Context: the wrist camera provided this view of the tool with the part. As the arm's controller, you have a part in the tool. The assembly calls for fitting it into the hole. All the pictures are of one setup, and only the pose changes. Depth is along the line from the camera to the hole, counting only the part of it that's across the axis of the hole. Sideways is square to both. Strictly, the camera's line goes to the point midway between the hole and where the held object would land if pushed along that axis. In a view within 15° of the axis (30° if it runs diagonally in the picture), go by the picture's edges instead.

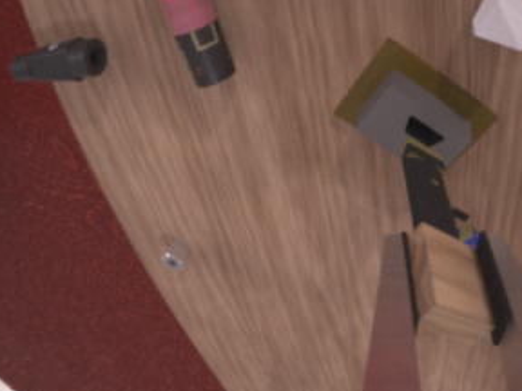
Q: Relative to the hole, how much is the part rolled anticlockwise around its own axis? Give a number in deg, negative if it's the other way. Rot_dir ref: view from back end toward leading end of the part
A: +1

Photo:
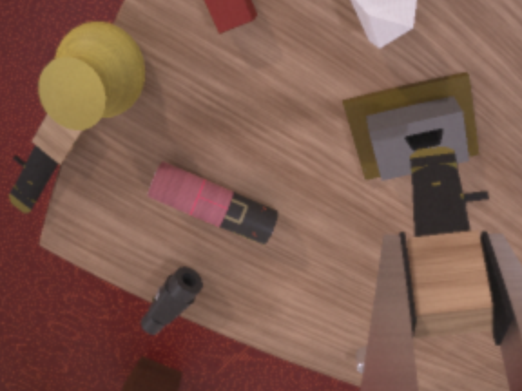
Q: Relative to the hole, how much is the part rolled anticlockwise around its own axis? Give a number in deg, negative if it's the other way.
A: -2

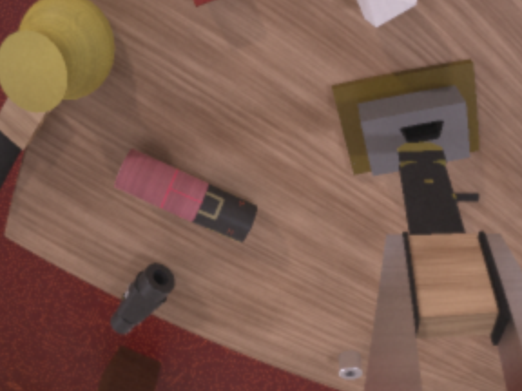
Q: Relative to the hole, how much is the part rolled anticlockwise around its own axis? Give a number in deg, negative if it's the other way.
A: -9

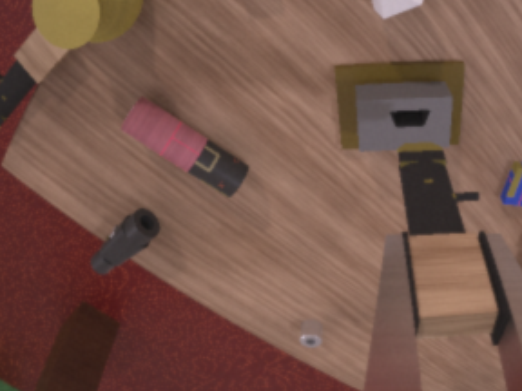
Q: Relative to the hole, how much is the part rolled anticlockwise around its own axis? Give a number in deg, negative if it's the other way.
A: 0

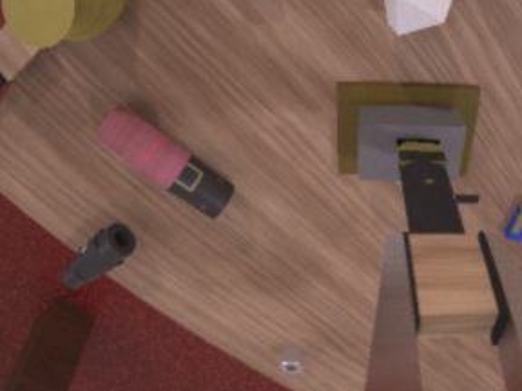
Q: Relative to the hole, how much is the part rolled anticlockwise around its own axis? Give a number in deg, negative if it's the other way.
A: 0

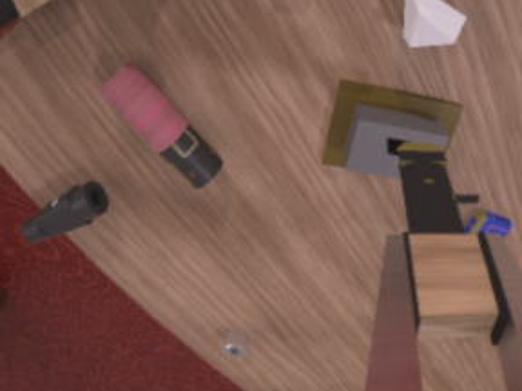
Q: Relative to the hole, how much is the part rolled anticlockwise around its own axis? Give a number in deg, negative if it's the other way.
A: +13

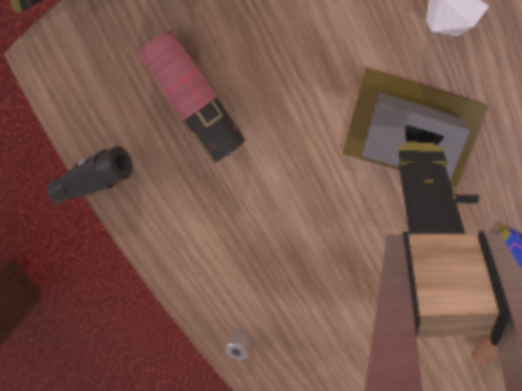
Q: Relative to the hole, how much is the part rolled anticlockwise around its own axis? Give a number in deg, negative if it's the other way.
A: +14

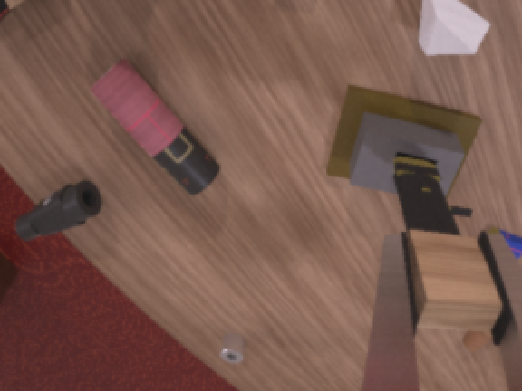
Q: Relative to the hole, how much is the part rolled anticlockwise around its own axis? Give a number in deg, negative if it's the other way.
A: +3
